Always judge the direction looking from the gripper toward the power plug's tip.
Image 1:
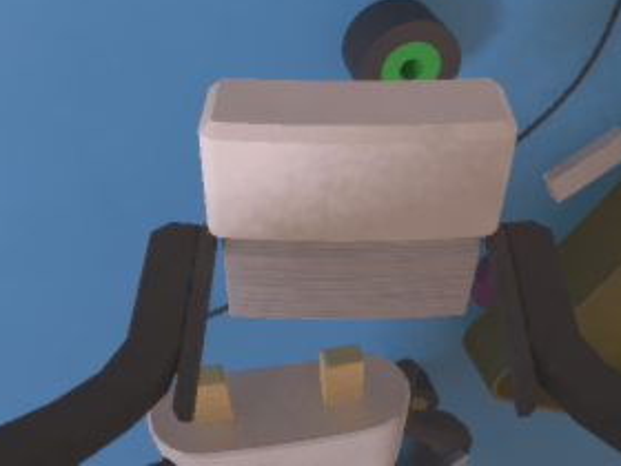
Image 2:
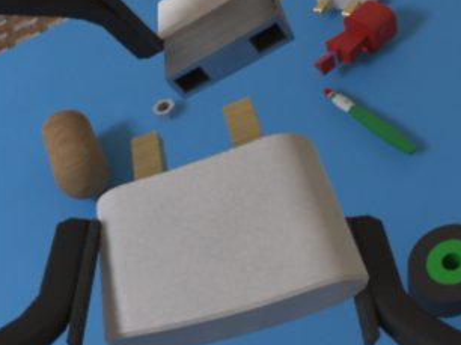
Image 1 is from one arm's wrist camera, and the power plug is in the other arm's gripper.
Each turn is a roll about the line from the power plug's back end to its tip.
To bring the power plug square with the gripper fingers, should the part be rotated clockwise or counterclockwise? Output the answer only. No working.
clockwise
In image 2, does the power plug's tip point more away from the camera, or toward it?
away
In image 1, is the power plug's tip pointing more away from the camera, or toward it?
toward
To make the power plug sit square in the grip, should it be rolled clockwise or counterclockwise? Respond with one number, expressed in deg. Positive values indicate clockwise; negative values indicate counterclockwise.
21
